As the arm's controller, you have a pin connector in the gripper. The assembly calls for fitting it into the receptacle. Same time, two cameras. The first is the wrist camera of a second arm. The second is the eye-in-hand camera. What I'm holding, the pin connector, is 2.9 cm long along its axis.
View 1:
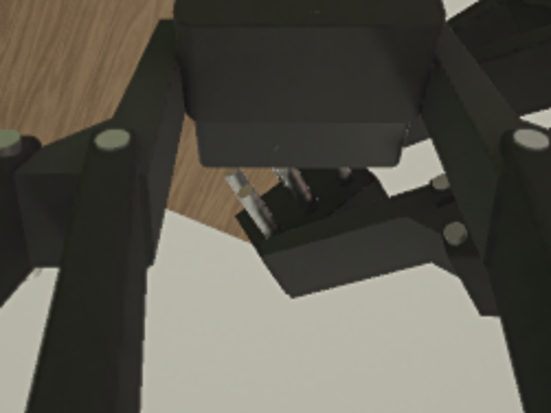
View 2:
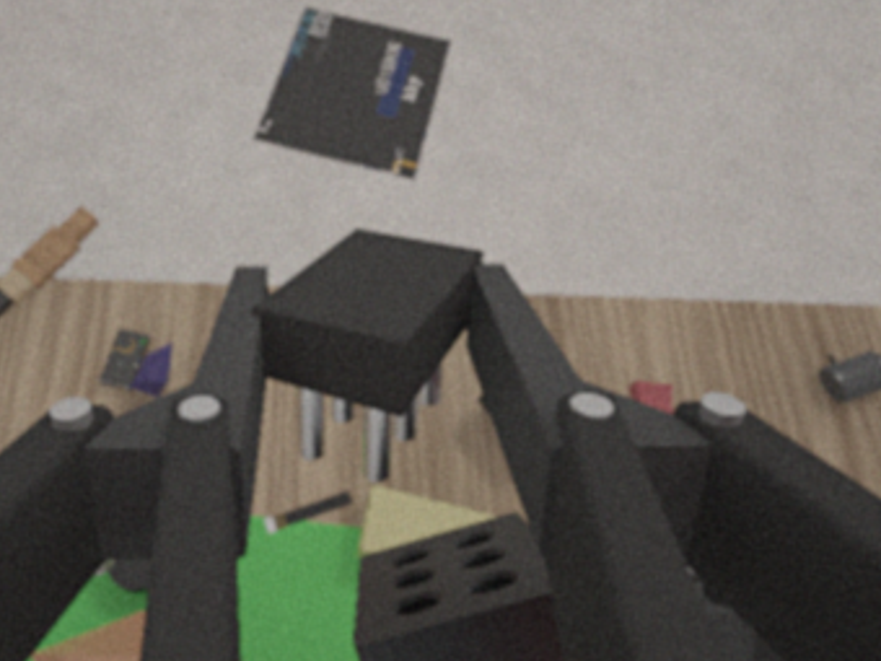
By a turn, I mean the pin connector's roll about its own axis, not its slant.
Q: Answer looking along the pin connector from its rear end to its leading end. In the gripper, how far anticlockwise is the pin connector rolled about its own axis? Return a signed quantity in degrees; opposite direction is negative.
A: -28

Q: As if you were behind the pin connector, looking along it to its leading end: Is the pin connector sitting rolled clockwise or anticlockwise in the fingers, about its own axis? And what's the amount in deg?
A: 28 deg clockwise
